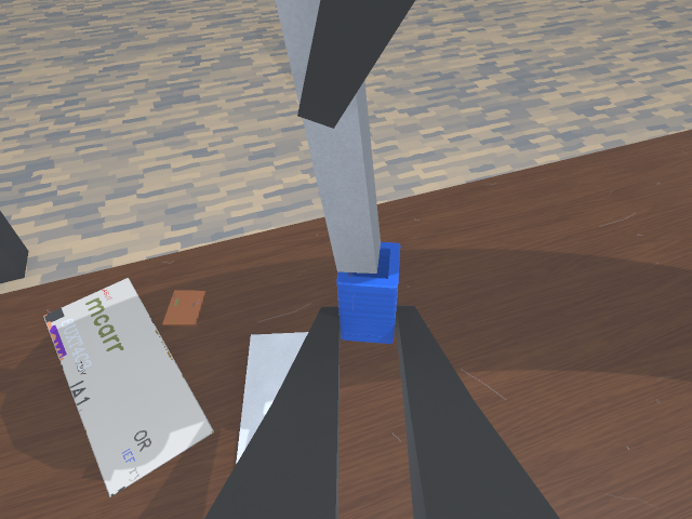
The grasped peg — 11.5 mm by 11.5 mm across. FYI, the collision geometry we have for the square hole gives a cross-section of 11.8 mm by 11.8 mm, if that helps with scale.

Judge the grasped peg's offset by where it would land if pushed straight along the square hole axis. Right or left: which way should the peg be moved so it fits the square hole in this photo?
right

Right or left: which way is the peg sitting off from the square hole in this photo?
left

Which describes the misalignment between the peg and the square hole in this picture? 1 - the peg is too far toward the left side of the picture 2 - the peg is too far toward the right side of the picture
1

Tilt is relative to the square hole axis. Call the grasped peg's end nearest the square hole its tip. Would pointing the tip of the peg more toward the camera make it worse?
No

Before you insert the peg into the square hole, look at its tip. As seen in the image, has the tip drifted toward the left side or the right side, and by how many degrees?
The right side, 5 degrees
